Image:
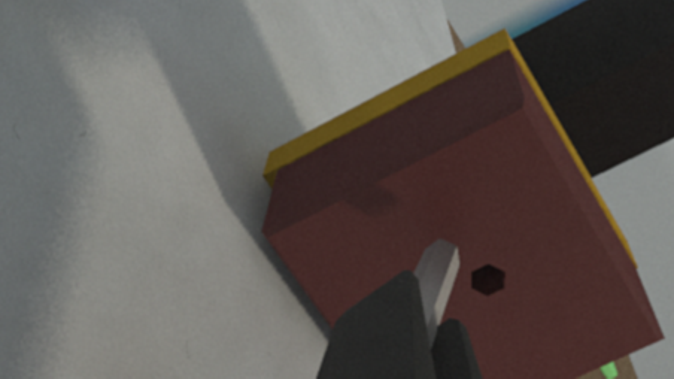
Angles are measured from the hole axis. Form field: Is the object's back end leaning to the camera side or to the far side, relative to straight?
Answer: The back end leans 20° to the camera side.
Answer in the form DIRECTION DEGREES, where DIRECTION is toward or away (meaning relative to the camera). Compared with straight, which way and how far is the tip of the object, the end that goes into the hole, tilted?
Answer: away 20
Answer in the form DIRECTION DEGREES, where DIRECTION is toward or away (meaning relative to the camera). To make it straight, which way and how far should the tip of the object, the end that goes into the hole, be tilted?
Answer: toward 20
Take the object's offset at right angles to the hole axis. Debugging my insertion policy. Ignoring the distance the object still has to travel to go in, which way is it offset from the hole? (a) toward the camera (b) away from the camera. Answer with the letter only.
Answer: a
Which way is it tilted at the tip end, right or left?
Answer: right
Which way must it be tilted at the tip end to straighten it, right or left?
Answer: left
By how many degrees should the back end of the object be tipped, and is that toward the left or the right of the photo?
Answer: 8°, toward the right.
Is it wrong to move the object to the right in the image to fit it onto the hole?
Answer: No
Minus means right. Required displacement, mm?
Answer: -9 mm
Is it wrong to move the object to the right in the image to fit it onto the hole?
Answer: No
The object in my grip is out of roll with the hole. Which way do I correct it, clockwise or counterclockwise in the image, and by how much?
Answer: Clockwise, by 10°.
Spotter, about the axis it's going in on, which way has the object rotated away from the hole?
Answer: Counterclockwise
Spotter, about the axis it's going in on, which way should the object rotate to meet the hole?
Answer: Clockwise
